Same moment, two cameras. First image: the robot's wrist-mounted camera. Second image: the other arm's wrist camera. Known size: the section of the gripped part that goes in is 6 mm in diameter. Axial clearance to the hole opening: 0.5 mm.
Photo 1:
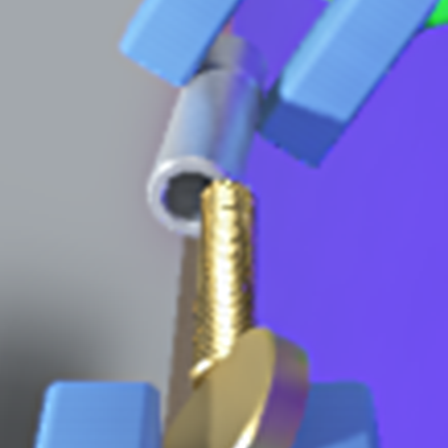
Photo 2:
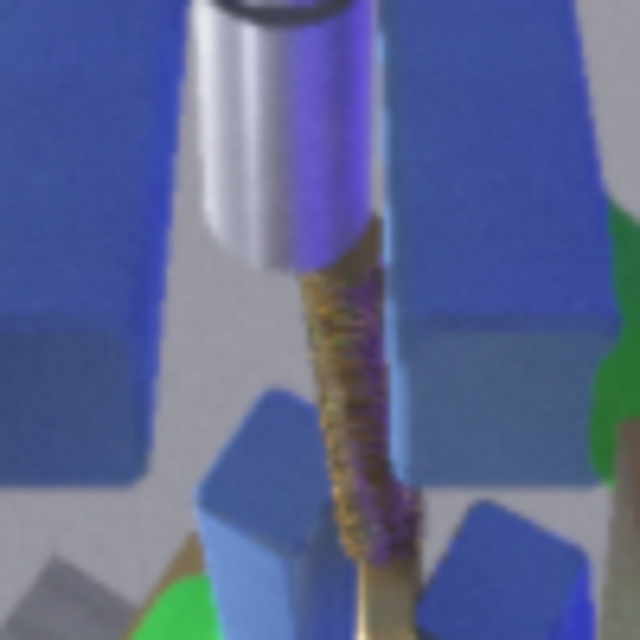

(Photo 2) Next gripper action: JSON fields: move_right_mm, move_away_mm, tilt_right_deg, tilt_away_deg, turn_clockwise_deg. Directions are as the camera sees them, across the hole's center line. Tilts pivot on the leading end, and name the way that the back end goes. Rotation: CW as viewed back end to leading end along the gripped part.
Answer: {"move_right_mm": -3.2, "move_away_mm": 2.3, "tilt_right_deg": -6, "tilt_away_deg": 3, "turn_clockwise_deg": 0}
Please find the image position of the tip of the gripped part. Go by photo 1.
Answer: (229, 201)
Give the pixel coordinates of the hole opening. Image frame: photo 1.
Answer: (193, 199)
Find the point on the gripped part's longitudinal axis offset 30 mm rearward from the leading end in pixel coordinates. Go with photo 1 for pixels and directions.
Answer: (224, 390)
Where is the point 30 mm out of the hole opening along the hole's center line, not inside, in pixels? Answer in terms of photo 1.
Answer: (142, 381)
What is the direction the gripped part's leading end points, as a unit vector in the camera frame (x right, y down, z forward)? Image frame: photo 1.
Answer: [0.01, -0.46, 0.89]
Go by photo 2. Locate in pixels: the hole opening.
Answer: (288, 201)
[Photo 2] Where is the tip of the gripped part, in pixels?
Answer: (341, 240)
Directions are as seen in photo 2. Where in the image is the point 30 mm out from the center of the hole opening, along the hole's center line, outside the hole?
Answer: (293, 473)
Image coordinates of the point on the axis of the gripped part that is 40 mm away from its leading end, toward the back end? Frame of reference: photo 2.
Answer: (396, 617)
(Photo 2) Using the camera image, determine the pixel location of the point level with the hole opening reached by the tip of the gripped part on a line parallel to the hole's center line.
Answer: (341, 235)
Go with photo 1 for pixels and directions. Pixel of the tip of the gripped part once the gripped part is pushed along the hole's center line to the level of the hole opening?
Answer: (229, 199)
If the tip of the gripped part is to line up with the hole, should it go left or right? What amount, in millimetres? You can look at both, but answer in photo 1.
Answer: left, 3.8 mm
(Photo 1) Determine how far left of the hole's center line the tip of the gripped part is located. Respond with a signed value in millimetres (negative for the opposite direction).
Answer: -3.8
